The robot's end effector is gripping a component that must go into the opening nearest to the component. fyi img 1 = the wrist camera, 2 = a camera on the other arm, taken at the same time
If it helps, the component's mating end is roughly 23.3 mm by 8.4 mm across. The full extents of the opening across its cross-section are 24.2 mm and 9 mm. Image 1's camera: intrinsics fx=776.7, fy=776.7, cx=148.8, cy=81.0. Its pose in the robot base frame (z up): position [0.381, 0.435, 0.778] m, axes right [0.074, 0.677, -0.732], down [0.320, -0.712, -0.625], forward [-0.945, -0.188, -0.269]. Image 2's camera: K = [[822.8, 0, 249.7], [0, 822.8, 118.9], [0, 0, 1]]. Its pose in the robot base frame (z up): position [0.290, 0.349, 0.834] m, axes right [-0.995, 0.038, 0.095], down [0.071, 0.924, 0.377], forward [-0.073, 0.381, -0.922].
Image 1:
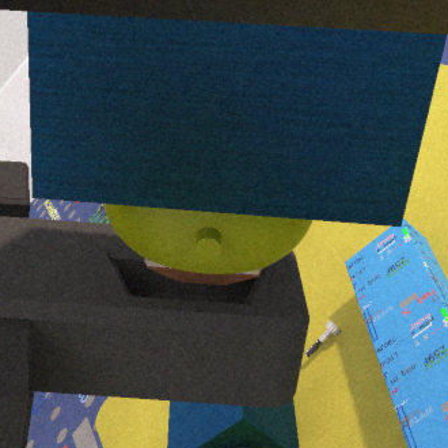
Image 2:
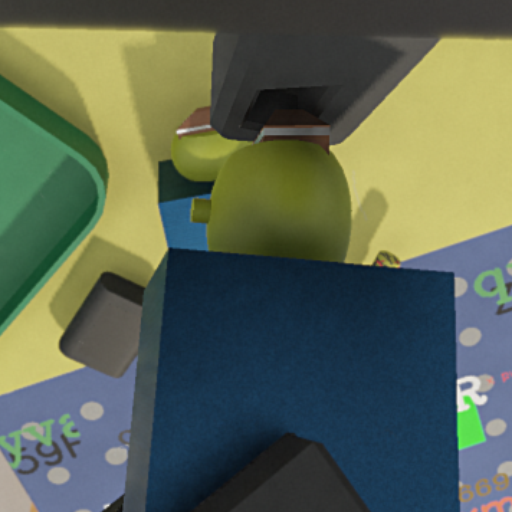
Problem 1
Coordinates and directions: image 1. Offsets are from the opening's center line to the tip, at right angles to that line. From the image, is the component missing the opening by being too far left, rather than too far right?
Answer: No
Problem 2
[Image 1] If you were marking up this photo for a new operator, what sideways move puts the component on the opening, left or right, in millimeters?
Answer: Left, 1.9 mm
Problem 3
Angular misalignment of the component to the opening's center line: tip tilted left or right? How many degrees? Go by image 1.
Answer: 1 deg right
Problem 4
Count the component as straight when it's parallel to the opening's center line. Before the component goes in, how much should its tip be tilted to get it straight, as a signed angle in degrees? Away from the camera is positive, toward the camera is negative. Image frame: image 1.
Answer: -2°
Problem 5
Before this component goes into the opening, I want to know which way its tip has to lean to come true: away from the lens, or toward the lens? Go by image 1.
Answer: Toward the lens
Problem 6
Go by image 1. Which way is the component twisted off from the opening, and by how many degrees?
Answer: Clockwise, 2°
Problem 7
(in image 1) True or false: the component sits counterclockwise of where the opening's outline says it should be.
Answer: False.
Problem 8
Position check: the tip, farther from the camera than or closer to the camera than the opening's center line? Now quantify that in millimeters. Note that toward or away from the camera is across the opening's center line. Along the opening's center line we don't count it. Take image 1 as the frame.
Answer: 0.3 mm farther
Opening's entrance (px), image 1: [188, 276]
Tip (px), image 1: [200, 275]
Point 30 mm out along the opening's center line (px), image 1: [206, 104]
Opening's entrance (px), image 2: [284, 112]
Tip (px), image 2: [282, 118]
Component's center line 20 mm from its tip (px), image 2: [276, 250]
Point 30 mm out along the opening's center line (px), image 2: [281, 320]
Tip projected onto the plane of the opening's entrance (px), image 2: [282, 116]
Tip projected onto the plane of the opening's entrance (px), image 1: [200, 276]
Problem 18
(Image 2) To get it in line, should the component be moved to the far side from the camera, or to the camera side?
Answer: To the camera side, 1.9 mm.
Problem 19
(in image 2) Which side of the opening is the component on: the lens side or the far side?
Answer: the far side
